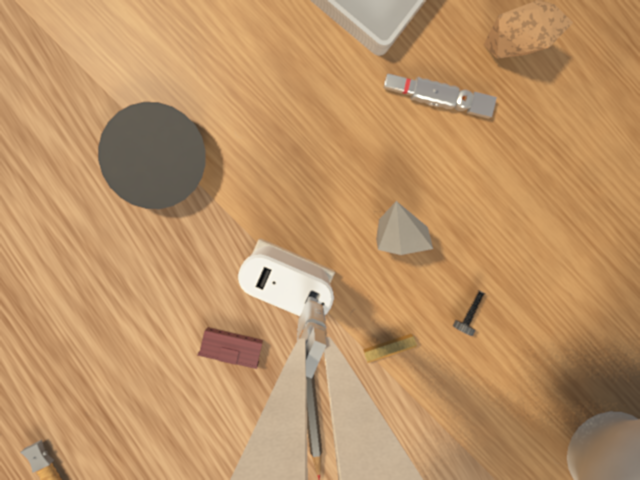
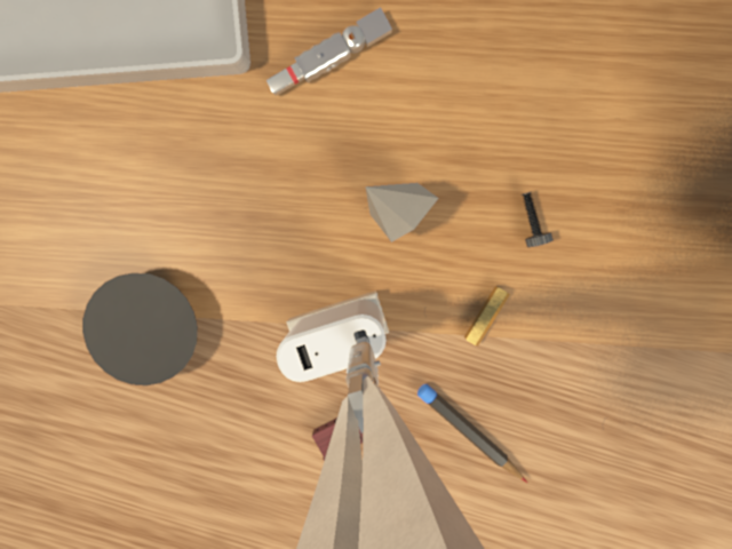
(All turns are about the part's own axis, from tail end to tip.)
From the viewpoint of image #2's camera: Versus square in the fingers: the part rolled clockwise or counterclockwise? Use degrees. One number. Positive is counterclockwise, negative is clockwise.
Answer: -27

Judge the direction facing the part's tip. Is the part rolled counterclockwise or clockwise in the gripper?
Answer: counterclockwise

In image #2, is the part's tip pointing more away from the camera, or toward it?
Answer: away
